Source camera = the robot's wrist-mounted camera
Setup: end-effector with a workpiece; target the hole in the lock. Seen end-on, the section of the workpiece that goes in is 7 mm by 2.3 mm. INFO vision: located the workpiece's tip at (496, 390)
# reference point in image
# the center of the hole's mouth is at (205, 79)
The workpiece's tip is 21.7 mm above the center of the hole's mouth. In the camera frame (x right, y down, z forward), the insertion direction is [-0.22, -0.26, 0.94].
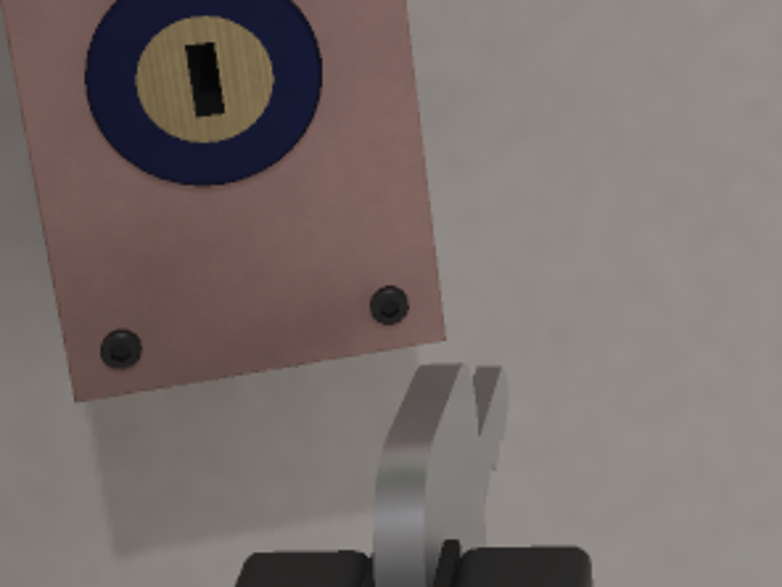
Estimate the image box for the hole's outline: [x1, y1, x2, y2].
[184, 41, 225, 117]
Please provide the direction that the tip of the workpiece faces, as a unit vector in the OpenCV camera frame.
[0.02, -0.15, 0.99]
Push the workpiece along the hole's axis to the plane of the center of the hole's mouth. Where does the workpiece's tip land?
(469, 292)
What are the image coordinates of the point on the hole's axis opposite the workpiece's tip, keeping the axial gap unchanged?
(198, 157)
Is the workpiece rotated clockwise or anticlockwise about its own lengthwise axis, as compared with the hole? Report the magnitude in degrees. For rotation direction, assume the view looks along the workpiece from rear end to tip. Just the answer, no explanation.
Clockwise, 1.7°
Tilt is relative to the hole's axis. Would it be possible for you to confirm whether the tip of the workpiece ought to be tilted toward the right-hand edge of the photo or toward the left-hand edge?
It ought to be tilted toward the left-hand edge.
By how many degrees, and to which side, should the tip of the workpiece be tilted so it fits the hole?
13.2° to the left
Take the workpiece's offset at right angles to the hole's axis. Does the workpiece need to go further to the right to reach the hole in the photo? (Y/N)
N
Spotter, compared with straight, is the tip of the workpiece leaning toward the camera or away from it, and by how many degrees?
Away from the camera, 8.0°
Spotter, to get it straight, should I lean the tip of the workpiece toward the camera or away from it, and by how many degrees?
Toward the camera, 8.0°
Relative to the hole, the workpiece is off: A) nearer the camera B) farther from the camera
B
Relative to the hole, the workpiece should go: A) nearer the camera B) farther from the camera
A
